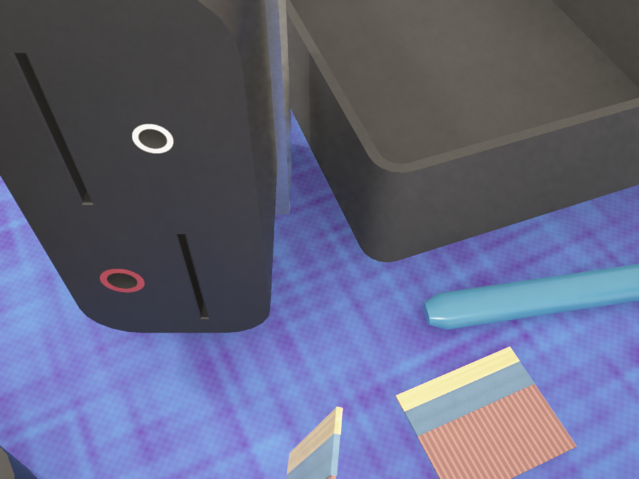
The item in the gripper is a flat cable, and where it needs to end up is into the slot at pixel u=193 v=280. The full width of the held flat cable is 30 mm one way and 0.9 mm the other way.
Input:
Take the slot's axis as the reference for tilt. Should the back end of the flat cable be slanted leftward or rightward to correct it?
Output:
It should be slanted rightward.
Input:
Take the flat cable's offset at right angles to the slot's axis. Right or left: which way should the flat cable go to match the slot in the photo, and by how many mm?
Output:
Left, 24 mm
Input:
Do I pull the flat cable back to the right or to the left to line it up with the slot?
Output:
left
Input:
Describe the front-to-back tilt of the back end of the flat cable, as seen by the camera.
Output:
Leaning away from the camera
